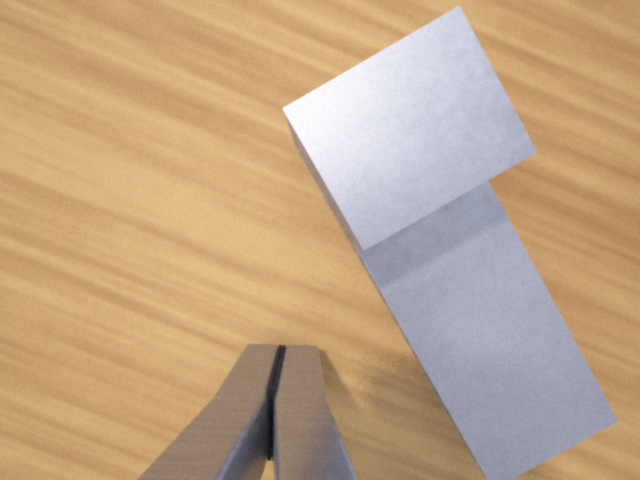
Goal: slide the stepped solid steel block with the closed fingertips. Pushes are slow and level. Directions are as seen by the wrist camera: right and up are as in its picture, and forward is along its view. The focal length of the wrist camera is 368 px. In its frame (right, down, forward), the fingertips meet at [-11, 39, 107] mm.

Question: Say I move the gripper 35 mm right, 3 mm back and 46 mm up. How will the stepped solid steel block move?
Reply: It slides, and turns clockwise by about 20° (seen from above).
